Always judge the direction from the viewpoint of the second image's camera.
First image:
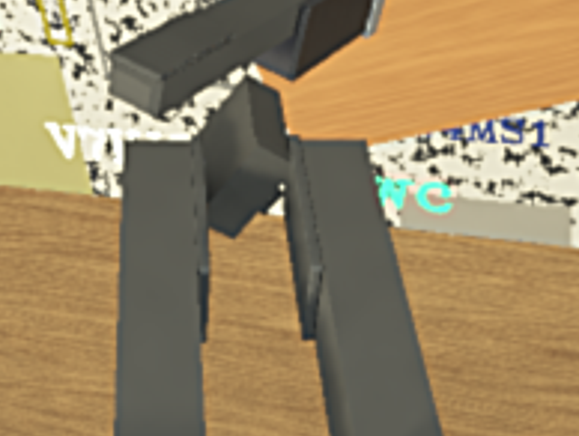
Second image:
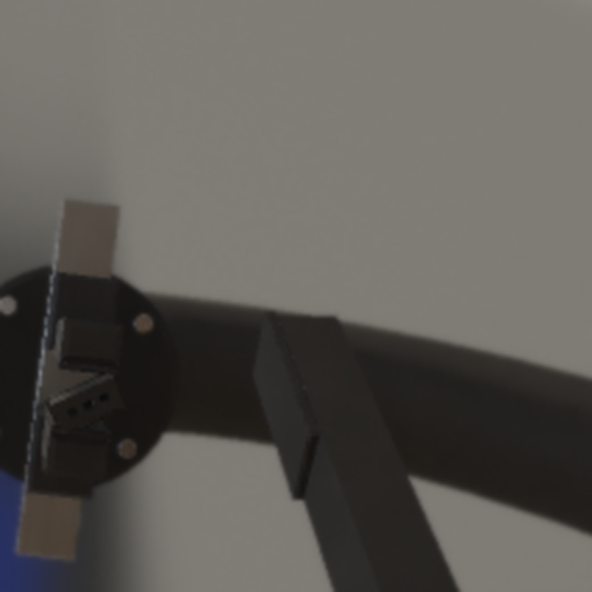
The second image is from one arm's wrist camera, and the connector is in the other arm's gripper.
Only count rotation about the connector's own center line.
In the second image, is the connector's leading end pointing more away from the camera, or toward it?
toward

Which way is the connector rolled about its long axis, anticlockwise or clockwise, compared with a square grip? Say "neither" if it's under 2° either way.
anticlockwise
